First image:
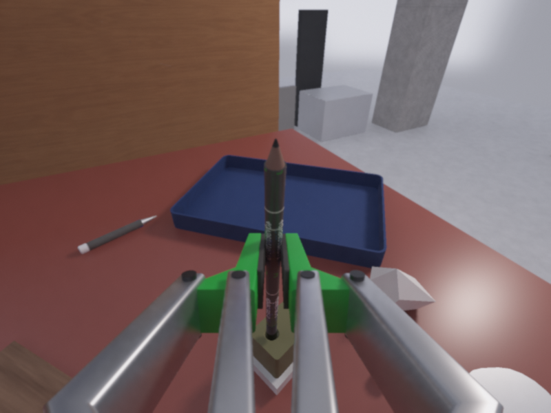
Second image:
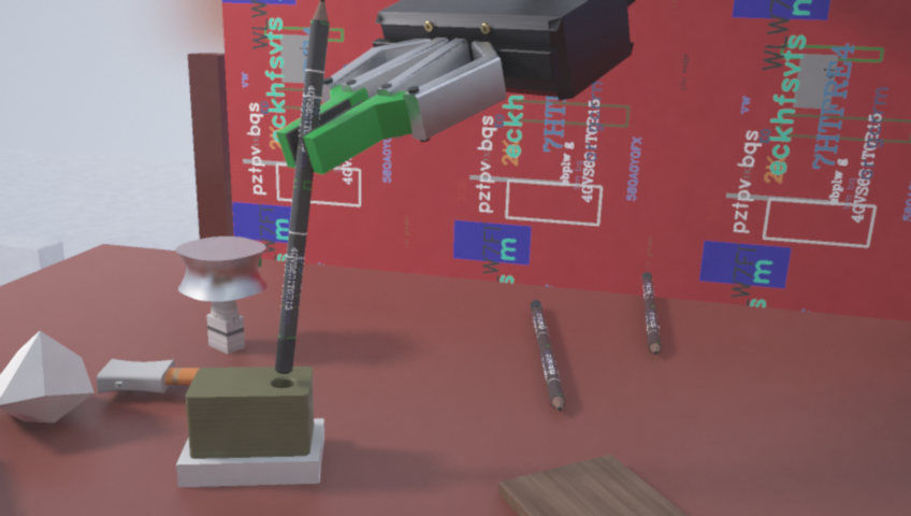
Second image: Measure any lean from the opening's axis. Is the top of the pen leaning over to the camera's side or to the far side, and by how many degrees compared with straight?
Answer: To the far side, 7 degrees.
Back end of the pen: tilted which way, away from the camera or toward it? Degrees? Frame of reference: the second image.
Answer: Away from the camera, 7°
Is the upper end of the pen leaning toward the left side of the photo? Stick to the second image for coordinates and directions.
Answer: No
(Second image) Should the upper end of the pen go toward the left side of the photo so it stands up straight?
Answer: Yes
